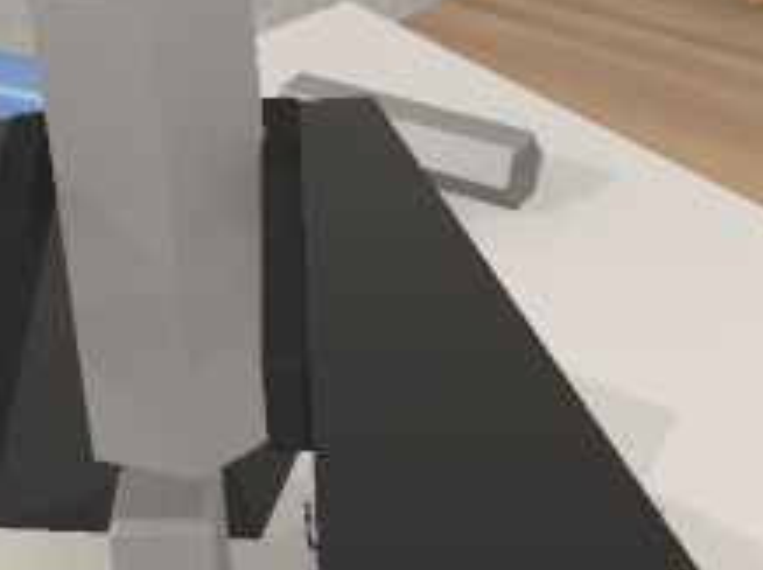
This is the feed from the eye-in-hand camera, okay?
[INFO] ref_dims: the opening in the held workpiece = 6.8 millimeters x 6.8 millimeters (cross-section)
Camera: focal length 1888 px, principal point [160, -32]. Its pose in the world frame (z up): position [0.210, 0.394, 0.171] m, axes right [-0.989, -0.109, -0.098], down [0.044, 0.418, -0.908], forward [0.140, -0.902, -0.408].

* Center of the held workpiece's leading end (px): [185, 412]
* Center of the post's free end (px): [164, 491]
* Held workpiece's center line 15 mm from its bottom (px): [160, 198]
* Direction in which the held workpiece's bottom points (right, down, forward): [0.10, 0.91, 0.41]
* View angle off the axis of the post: 50°
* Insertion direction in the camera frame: [0.10, 0.91, 0.41]
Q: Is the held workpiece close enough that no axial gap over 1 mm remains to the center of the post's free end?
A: No
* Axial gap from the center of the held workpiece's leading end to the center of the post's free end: 5.2 mm
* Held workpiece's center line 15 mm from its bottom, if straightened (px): [160, 198]
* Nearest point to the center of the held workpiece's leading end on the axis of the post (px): [156, 422]
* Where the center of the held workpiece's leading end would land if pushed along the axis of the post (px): [192, 481]
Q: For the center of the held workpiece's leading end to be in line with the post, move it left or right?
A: Left
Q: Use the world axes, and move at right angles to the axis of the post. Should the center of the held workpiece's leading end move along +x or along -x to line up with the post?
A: +x
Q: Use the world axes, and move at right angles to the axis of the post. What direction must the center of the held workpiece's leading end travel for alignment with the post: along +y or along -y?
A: +y
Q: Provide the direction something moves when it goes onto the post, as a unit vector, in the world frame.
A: [0.00, 0.00, -1.00]
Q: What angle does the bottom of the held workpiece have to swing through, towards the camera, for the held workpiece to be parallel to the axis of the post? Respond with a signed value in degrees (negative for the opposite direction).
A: 0
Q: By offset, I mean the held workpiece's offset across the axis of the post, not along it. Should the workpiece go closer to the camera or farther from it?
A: Closer
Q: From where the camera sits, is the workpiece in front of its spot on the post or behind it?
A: behind
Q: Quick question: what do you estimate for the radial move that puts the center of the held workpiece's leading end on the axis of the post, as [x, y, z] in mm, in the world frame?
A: [1.6, 0.9, 0.0]
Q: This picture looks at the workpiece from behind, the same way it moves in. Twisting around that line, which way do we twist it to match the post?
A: Clockwise.
